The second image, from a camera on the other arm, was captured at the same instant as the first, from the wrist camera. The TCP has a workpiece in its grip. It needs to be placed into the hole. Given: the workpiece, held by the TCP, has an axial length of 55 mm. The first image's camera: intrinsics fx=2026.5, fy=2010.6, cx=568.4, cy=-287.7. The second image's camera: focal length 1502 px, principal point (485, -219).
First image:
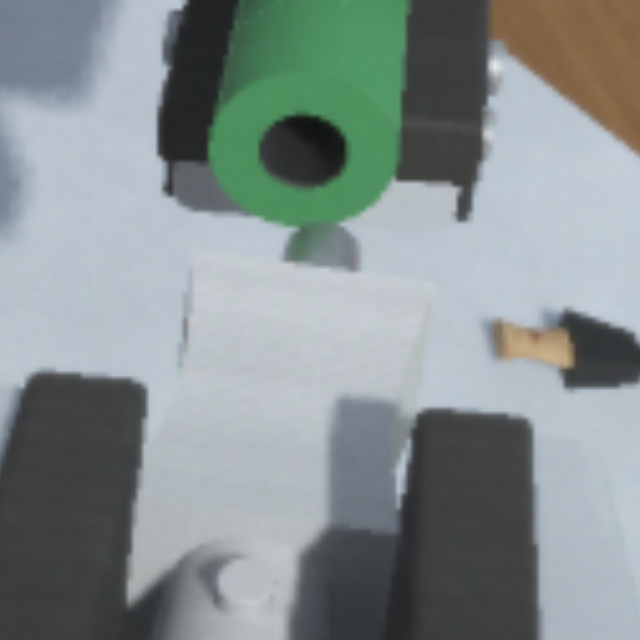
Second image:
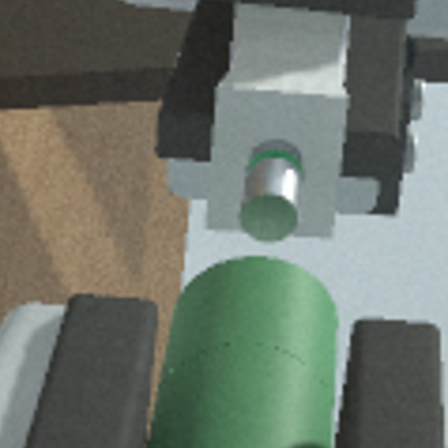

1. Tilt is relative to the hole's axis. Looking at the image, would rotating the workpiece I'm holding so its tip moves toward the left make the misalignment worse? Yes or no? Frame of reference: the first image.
No

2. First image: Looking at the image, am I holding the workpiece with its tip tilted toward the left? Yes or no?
No
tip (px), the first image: (324, 251)
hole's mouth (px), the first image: (303, 151)
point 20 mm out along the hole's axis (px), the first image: (276, 347)
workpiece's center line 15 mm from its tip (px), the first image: (288, 415)
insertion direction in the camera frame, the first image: [-0.04, -0.40, 0.92]
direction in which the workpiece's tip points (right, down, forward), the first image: [0.02, -0.39, 0.92]
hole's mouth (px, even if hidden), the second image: (255, 324)
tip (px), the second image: (269, 218)
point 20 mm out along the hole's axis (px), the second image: (273, 175)
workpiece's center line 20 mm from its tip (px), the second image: (283, 103)
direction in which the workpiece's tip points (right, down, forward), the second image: [0.07, 0.29, -0.96]
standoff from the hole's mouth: 11 mm
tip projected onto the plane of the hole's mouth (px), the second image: (259, 302)
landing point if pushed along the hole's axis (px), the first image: (335, 153)

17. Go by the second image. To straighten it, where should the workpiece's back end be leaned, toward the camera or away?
It should be leaned toward the camera.

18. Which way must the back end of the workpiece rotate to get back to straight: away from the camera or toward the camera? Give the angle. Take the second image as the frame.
Toward the camera, 3.6°
